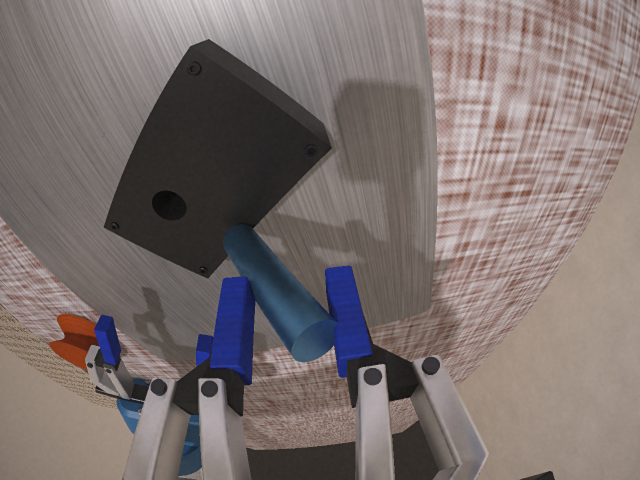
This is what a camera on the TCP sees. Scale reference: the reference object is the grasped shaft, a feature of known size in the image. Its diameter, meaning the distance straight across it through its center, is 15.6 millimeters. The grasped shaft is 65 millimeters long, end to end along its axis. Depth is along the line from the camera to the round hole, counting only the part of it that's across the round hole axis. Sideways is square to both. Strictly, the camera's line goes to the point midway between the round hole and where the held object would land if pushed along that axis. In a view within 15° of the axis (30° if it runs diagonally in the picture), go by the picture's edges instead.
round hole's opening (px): (168, 206)
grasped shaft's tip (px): (239, 240)
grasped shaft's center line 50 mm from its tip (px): (290, 309)
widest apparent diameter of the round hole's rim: 36 px
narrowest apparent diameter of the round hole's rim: 28 px
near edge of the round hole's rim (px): (171, 191)
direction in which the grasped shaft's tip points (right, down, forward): [-0.52, -0.42, 0.74]
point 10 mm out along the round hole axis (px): (162, 221)
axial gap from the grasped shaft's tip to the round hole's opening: 4.8 mm
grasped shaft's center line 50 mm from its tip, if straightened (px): (230, 345)
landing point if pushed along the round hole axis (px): (240, 233)
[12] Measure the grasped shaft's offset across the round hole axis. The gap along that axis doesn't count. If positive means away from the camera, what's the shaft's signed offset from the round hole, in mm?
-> +3.7 mm
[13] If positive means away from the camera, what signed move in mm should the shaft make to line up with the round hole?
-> -3.7 mm
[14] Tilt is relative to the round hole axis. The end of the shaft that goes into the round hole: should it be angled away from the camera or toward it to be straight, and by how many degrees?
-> Toward the camera, 24°
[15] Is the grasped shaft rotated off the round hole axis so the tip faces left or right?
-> left
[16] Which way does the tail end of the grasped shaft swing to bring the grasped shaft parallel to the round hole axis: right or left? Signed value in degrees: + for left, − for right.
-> 17
